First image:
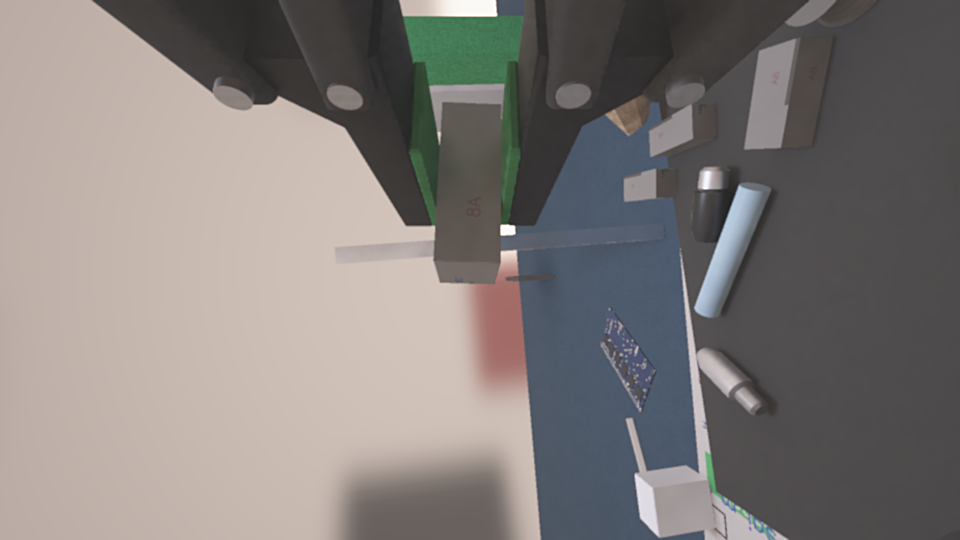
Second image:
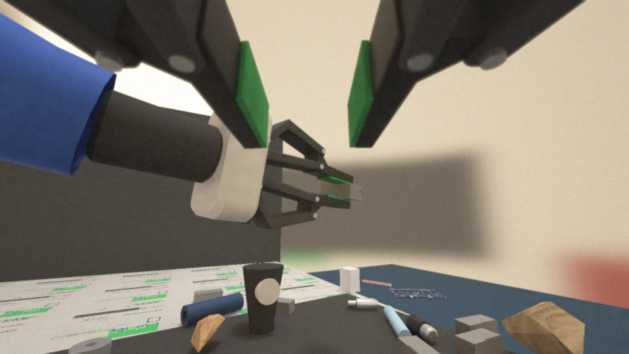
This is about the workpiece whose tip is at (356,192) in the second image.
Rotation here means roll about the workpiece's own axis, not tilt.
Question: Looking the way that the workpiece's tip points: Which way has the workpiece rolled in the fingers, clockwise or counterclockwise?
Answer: clockwise
